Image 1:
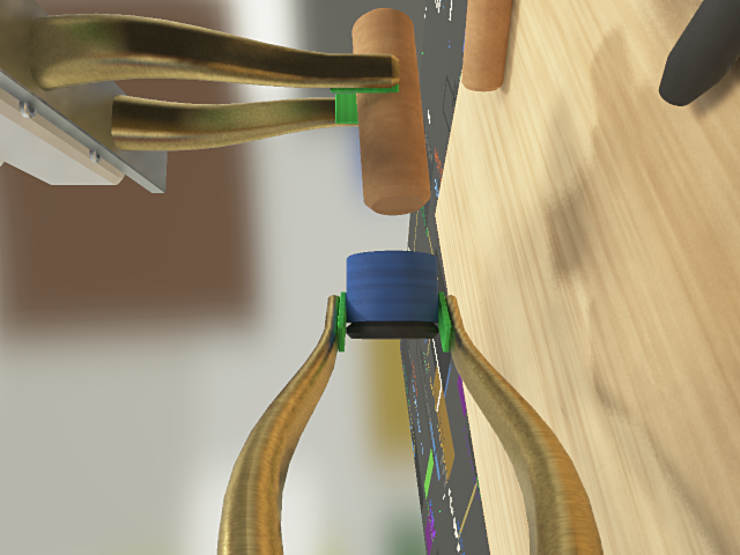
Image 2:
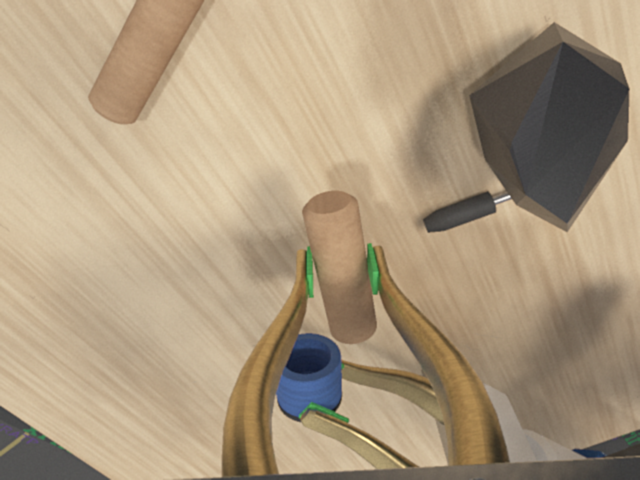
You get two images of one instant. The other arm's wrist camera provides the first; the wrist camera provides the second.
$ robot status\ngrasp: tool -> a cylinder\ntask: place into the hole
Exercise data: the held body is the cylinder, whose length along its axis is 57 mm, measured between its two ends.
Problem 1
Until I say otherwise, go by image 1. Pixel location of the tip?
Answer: [397, 205]
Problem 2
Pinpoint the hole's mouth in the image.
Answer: [391, 257]
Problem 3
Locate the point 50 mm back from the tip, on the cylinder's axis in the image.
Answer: [384, 45]
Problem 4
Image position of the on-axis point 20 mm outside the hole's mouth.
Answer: [391, 192]
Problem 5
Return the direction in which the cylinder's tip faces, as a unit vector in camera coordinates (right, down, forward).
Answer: [0.07, 0.96, -0.26]
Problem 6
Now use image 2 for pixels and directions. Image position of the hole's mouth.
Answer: [306, 355]
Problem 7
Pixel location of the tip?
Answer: [354, 330]
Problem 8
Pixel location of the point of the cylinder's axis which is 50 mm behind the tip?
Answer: [332, 220]
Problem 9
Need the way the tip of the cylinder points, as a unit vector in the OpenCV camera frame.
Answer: [0.18, 0.81, 0.56]
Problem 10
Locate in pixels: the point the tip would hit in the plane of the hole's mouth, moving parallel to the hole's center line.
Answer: [354, 351]
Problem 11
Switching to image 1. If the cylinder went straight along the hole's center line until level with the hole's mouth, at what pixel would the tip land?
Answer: [398, 246]
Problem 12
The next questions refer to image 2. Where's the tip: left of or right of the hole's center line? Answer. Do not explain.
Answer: Right
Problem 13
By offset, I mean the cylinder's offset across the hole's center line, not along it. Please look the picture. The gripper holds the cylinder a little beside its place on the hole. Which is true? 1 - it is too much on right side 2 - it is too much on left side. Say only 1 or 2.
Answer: 1
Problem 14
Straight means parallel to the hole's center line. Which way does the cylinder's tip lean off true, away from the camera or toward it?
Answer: Away
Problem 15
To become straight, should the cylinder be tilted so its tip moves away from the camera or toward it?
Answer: It should be tilted so its tip moves toward the camera.
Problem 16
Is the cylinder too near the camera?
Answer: No
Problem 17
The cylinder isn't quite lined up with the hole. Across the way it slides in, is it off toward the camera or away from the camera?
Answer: away
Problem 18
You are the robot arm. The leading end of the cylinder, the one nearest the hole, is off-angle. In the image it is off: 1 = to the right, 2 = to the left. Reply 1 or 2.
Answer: 1
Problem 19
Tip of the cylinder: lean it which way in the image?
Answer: Left
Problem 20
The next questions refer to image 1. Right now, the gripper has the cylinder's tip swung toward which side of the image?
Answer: Right
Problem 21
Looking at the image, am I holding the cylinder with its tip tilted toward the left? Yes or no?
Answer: No
